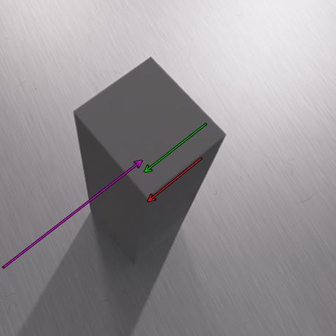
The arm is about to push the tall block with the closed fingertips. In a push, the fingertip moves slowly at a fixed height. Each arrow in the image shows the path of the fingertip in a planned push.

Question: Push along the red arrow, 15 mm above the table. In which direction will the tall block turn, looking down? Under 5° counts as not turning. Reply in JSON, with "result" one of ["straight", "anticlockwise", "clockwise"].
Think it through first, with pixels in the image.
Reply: The push goes from [201, 158] to [148, 200].
In the image, it goes mostly left.
The center of mass is at [140, 182]. Projected to the push's height, it's at [136, 211].
The push's line passes through the center of mass.
Pushing left, through the center of mass, slides it with almost no turn.
Answer: {"result": "straight"}
